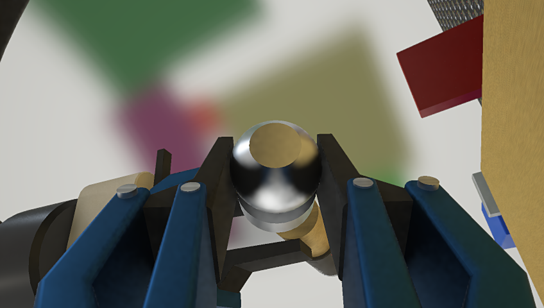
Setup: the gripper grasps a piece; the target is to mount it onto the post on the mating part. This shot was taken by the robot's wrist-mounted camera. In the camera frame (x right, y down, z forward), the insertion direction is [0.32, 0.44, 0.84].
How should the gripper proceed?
Swing the piece's rear end 17° left, pivoting on its leading end. Then slide it straight on.
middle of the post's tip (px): (292, 213)
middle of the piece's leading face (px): (276, 195)
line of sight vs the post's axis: 23°
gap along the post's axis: 24 mm
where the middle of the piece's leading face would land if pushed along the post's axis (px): (291, 213)
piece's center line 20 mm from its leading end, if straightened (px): (259, 176)
